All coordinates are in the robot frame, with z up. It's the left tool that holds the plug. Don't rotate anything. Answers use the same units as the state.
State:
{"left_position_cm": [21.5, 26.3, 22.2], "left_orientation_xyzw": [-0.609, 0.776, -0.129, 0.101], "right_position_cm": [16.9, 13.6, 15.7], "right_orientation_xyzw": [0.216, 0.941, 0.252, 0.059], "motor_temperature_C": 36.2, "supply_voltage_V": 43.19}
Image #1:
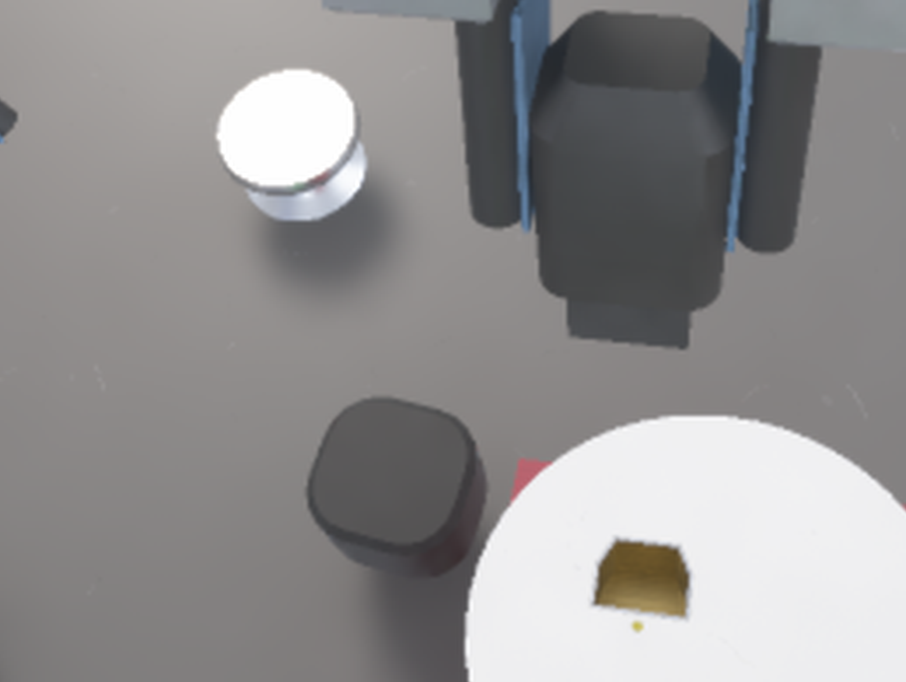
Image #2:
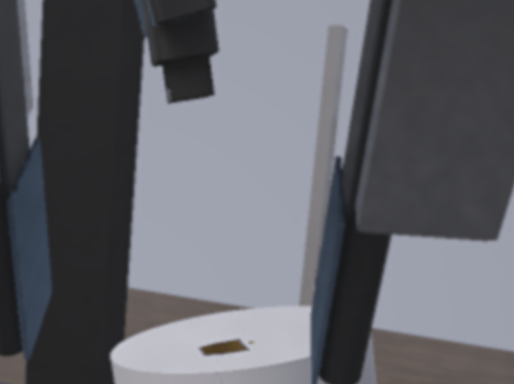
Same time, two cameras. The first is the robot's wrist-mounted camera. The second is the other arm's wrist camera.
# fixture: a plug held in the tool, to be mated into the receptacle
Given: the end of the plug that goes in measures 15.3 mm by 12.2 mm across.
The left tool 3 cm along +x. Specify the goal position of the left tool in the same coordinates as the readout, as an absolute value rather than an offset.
[24.5, 26.3, 22.2]
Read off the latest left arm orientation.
[-0.609, 0.776, -0.129, 0.101]
